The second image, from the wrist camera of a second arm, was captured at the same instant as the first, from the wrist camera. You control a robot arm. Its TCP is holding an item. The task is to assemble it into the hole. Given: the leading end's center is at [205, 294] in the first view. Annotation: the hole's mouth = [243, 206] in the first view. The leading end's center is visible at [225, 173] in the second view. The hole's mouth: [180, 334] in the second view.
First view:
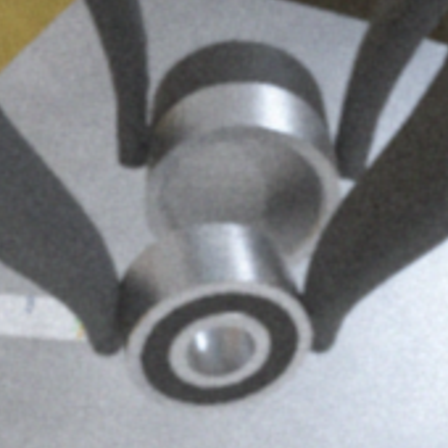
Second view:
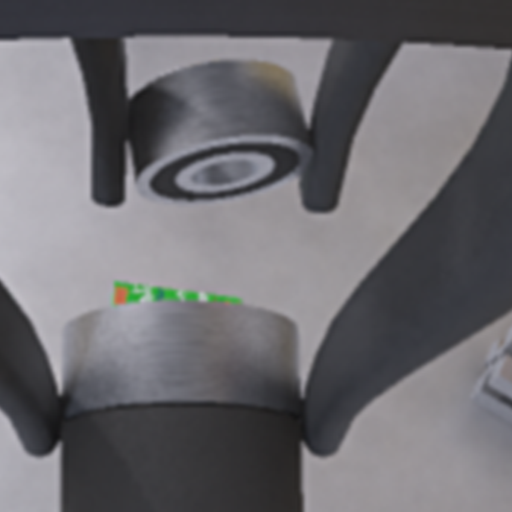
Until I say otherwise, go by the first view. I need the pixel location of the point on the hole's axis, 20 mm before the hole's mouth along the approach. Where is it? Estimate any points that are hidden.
[246, 274]
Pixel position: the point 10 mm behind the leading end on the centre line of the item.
[215, 333]
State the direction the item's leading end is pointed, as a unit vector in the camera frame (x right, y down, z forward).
[-0.16, -0.70, 0.69]
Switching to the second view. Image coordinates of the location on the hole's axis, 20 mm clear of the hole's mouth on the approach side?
[180, 223]
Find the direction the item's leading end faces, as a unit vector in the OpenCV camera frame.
[0.17, 0.98, -0.12]
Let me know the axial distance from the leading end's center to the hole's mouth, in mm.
28.5 mm
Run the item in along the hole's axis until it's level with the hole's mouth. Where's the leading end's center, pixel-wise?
[228, 329]
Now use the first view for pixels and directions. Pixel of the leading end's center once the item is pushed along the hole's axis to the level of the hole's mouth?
[204, 194]
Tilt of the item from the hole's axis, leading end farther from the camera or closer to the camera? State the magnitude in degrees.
Farther, 2°
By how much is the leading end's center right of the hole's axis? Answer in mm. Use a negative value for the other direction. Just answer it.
-7.6
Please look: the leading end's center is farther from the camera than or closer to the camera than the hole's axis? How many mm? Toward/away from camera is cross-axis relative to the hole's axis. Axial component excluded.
Closer, 3.5 mm
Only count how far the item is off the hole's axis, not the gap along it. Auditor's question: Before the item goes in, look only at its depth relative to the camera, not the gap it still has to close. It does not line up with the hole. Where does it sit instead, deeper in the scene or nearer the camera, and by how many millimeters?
Nearer the camera, 3.5 mm
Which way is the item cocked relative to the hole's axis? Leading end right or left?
Left
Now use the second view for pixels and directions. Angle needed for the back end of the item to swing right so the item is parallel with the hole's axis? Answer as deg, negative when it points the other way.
9
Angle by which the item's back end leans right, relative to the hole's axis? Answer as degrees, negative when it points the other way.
-9
